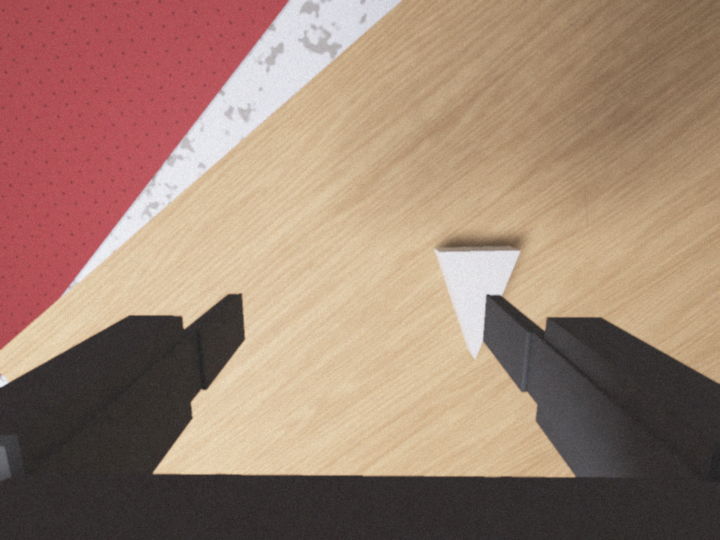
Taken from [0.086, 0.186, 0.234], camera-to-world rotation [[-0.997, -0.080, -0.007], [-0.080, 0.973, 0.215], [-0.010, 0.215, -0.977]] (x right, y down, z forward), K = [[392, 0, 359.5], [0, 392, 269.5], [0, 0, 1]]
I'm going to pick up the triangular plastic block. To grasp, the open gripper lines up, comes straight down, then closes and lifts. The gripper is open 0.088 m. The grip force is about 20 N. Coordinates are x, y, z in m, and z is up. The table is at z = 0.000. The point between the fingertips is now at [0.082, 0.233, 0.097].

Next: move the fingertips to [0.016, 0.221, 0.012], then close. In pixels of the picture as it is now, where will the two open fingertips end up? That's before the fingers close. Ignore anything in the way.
[403, 256] and [556, 257]

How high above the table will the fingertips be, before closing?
0.012 m

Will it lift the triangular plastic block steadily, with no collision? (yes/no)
yes

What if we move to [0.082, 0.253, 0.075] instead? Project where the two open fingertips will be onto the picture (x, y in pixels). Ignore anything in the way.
[259, 342] and [462, 343]

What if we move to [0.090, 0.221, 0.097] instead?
[221, 282] and [466, 283]

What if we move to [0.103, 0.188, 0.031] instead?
[244, 185] and [417, 185]

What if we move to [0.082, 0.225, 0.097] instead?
[244, 295] and [487, 296]

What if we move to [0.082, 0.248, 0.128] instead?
[213, 397] and [506, 398]

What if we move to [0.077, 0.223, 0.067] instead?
[277, 273] and [478, 273]

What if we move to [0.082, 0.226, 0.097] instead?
[244, 297] and [486, 298]

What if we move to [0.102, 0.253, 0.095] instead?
[194, 359] and [422, 360]
